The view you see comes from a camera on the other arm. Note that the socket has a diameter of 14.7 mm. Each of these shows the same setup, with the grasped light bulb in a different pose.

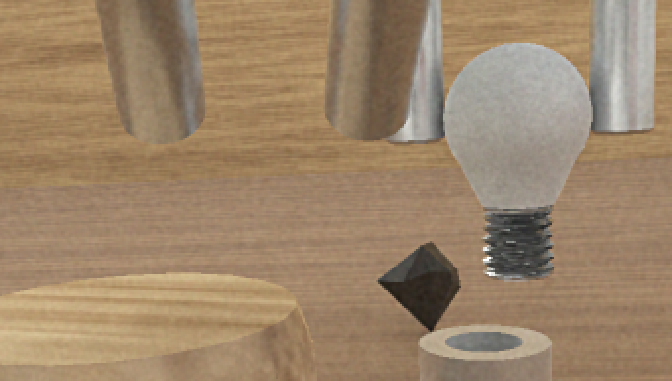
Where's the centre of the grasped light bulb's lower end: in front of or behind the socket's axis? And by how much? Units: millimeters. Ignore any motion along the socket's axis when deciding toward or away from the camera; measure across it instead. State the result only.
behind, 10.8 mm
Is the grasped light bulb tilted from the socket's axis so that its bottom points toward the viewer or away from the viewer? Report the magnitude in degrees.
0.0°
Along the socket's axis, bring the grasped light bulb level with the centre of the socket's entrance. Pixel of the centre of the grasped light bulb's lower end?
x=519, y=326

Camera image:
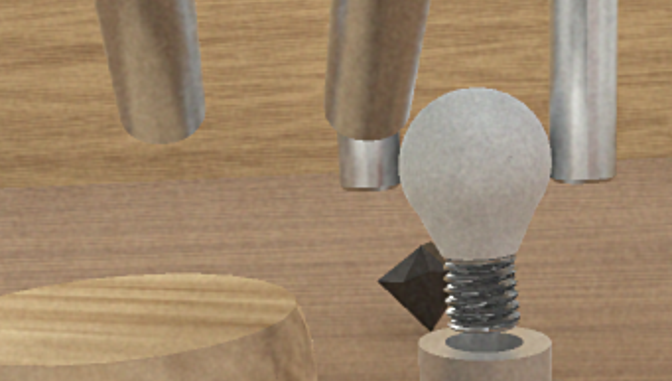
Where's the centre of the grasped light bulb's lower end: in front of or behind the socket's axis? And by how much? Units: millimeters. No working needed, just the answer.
behind, 0.3 mm
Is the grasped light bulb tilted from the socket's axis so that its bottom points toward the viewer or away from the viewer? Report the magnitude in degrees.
0.0°
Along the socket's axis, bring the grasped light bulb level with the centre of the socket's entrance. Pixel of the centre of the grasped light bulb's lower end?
x=484, y=341

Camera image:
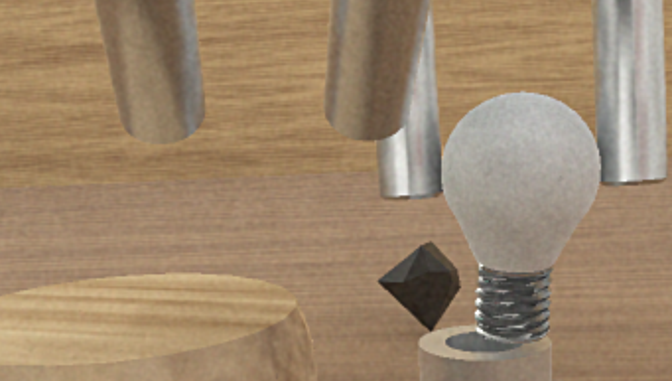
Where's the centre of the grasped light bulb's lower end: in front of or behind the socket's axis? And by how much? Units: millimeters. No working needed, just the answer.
in front, 0.8 mm
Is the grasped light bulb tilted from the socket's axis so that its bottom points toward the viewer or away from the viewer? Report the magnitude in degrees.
away, 7.2°
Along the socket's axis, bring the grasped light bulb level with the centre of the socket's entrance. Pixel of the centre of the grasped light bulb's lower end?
x=511, y=342

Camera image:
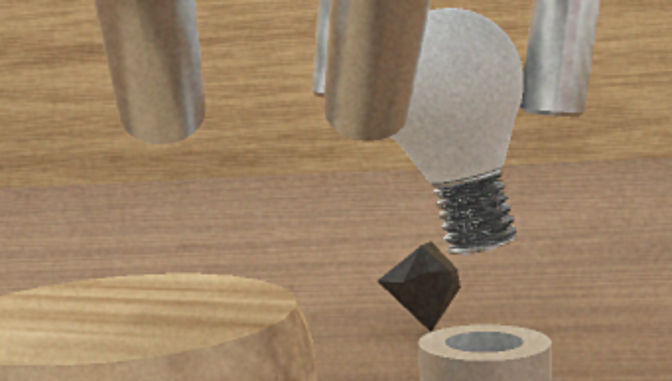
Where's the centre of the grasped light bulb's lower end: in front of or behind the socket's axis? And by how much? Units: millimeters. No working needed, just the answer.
behind, 2.7 mm
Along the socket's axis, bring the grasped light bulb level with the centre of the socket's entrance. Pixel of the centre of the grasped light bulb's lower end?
x=484, y=337

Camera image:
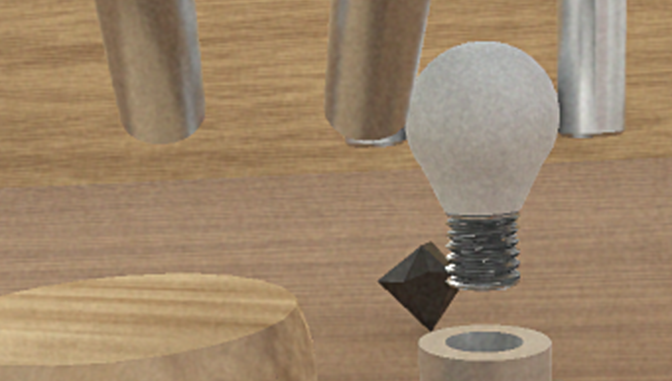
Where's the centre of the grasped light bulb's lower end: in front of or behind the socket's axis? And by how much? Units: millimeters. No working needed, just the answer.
behind, 0.2 mm
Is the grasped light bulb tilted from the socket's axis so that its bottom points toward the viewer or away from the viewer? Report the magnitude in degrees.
toward, 0.1°
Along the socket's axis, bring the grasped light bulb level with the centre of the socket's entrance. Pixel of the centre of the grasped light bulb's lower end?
x=484, y=341
